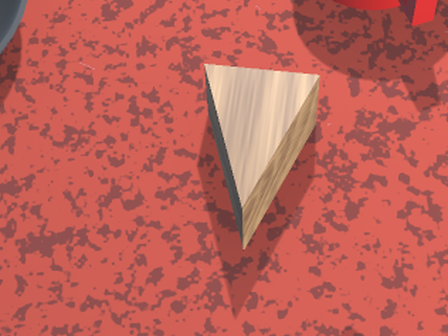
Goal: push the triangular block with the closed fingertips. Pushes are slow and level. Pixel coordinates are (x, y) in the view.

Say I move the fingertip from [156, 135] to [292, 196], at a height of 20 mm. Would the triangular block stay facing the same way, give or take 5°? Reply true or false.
false
